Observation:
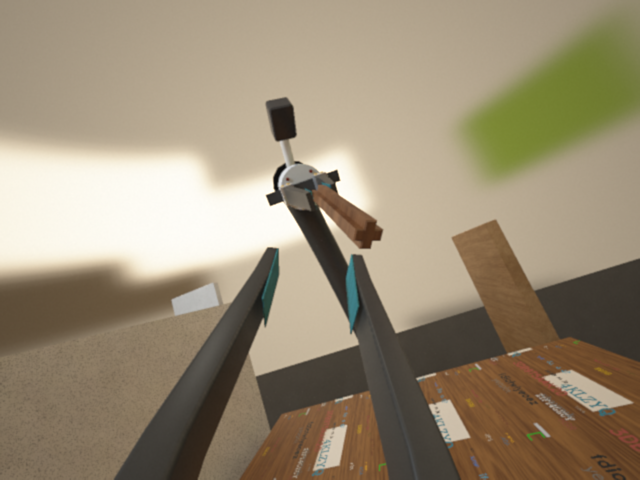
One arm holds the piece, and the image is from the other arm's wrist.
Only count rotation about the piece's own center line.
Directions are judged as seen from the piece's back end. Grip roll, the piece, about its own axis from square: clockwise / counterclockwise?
counterclockwise
